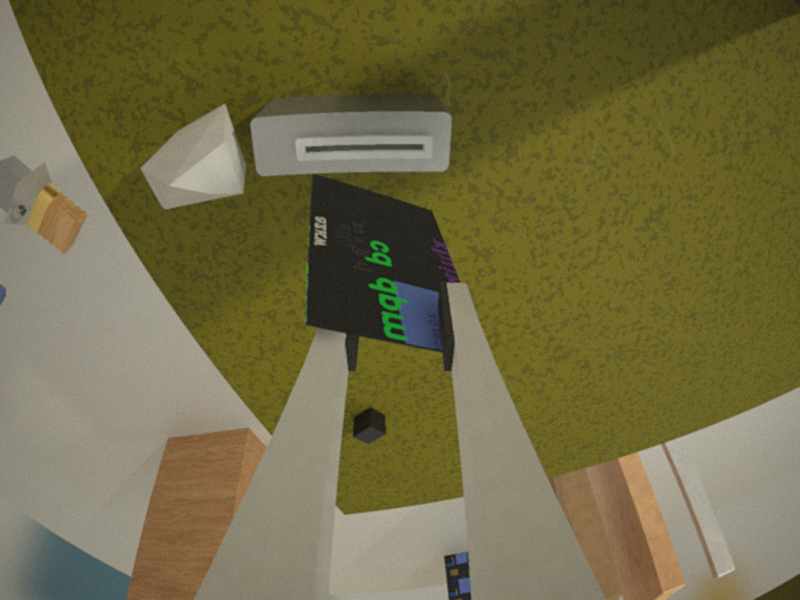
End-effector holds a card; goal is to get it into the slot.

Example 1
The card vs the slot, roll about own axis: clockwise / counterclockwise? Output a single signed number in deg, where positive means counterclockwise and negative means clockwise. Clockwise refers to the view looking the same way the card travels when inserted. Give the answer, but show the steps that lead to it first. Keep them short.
Across its tip, its midline runs from (315, 175) to (428, 210)
Matched to the slot, that would run from (312, 196) to (434, 189)
So it's rolled about 23° clockwise
So: -23
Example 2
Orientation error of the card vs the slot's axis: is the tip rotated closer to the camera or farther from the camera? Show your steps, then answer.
If it were straight, the card would be seen about 25° from end-on
It's seen about 28° from end-on
Its tail end leans 28 - 25 = 3° farther from the camera, so its tip points closer to the camera
So: closer
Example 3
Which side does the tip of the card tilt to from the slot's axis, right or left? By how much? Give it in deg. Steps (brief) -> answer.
Tip at (374, 192)
50 mm back along its center line: (388, 263)
If it were straight, that would be at (374, 258)
The difference has a component of 14.5 px right
At about 3.1 px/mm, that's 14.5 / 3.1 = 4.7 mm
Its tail end leans asin(4.7 / 50) = 5° that way, so its tip points left
So: left, 5°
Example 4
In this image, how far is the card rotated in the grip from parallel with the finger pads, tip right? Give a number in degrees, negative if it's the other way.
-8
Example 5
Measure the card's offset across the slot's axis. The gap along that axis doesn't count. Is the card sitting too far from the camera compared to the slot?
Yes
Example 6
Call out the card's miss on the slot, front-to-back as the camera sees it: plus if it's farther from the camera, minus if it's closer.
+8.9 mm
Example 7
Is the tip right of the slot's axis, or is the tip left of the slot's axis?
right
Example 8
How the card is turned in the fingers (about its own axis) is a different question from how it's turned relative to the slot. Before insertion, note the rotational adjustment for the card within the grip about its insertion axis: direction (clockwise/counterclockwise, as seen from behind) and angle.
Counterclockwise, 24°
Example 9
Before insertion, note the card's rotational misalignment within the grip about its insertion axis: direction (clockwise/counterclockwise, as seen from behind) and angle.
Clockwise, 24°
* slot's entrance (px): (363, 147)
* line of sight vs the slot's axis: 19°
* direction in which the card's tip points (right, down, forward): [-0.14, -0.66, 0.74]
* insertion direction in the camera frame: [-0.05, -0.63, 0.78]
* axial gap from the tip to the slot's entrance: 31.2 mm
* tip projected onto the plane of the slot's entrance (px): (374, 165)
